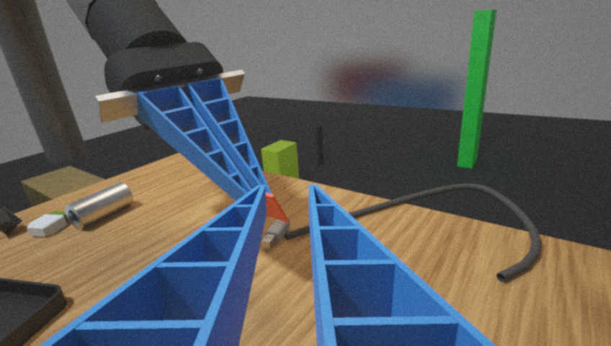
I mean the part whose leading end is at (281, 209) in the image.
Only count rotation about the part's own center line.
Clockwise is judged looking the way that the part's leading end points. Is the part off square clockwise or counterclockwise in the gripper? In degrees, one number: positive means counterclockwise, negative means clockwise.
-20
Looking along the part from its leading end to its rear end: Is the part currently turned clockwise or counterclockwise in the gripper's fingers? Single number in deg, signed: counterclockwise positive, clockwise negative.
20
